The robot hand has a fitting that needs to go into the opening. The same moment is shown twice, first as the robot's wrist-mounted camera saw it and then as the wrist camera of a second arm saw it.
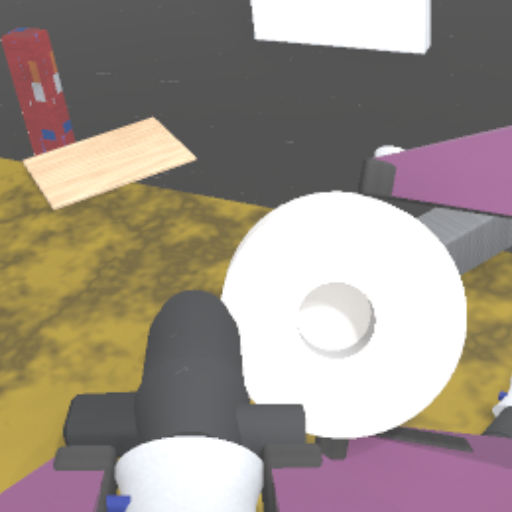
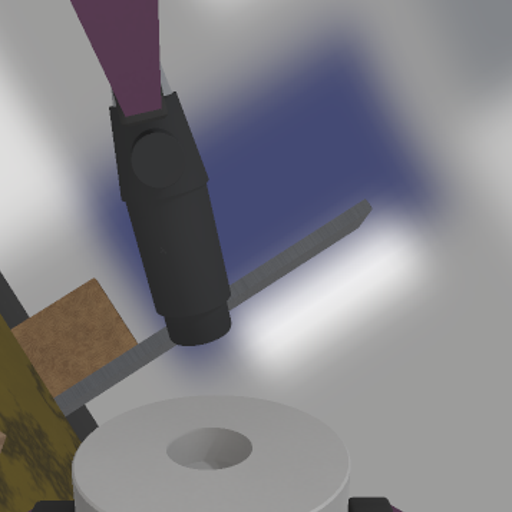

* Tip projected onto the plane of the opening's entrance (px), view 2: (202, 387)
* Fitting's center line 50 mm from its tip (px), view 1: (190, 495)
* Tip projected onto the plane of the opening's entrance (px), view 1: (199, 309)
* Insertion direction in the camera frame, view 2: [0.00, 0.94, 0.34]
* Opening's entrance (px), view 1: (336, 320)
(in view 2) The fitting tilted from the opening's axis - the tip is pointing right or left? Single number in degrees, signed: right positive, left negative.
12
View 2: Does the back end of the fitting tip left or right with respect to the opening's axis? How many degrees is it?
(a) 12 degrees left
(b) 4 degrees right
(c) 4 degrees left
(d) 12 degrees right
a
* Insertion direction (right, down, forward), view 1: [0.03, -0.08, 1.00]
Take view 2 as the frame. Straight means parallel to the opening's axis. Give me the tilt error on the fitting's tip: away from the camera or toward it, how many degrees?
Away from the camera, 5°
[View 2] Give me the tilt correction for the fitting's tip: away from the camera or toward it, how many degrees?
Toward the camera, 5°
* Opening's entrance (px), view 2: (209, 447)
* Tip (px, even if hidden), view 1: (194, 322)
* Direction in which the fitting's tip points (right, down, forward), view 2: [0.20, 0.89, 0.42]
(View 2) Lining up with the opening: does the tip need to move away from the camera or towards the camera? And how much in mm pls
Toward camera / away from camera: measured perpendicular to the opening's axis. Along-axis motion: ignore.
Towards, 25.9 mm
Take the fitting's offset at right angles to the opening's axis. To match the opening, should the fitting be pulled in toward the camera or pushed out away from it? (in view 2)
Pulled in
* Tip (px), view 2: (201, 332)
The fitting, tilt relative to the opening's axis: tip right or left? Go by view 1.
Left
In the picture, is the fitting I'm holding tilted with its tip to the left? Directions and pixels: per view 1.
Yes
